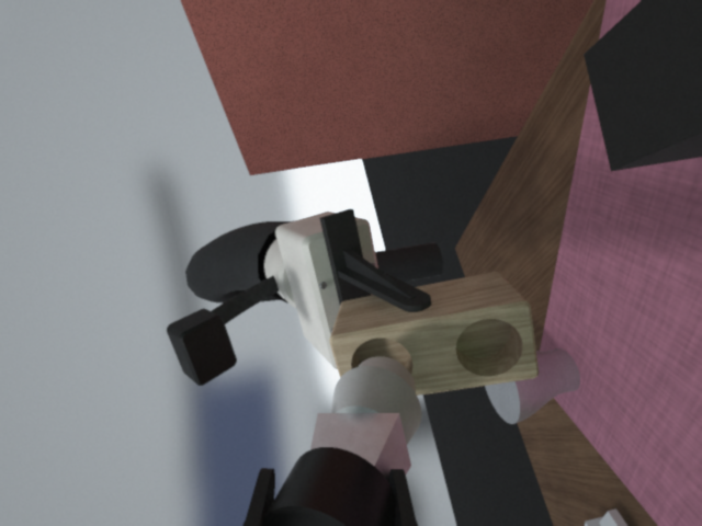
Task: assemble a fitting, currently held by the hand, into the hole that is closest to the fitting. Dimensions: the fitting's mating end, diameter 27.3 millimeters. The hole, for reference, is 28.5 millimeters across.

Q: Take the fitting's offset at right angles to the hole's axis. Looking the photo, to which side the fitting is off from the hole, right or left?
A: Right

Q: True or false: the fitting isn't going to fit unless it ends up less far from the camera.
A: True

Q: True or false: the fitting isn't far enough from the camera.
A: False

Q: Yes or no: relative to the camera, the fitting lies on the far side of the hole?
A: Yes

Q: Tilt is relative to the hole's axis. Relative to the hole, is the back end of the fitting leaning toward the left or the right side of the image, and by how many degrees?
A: Toward the left side, 12 degrees

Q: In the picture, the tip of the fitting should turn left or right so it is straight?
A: left

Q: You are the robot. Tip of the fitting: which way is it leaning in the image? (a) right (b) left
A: a
